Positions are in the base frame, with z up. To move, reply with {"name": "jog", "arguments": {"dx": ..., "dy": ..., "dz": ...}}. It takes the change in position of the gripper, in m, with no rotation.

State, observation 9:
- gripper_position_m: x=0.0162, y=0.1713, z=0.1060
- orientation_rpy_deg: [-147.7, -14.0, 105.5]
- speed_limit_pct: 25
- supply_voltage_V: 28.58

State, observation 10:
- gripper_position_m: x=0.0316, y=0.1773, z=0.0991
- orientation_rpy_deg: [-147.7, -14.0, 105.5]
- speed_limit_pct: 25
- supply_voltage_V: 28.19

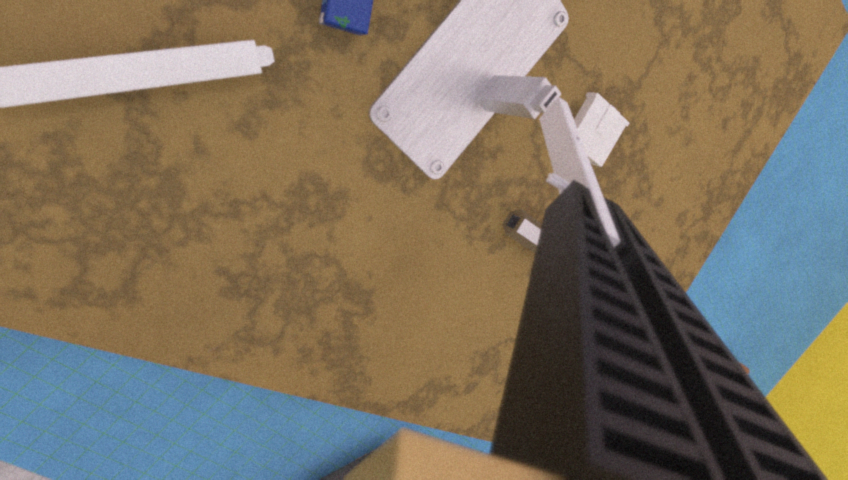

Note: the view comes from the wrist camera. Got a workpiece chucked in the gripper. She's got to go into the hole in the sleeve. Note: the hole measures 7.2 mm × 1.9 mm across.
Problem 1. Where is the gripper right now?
x=0.0316, y=0.1773, z=0.0991

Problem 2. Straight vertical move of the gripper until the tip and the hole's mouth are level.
{"name": "jog", "arguments": {"dx": 0.0000, "dy": 0.0000, "dz": -0.0029}}

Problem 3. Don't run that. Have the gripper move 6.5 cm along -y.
{"name": "jog", "arguments": {"dx": 0.0000, "dy": -0.0650, "dz": 0.0000}}
